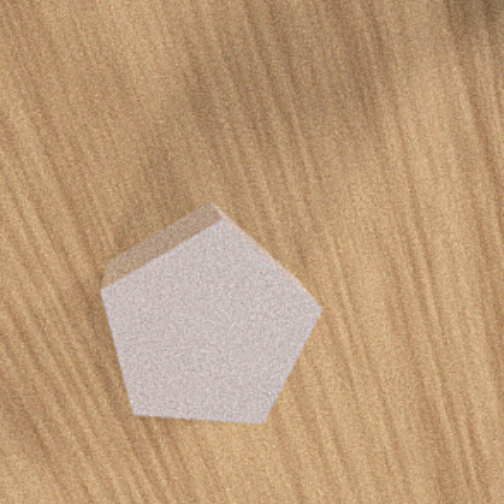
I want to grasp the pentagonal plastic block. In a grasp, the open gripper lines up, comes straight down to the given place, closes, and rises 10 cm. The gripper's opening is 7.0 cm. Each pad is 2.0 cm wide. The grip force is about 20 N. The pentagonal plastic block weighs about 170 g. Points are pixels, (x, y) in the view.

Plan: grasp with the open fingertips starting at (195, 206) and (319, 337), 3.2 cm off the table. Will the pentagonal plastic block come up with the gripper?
Yes.
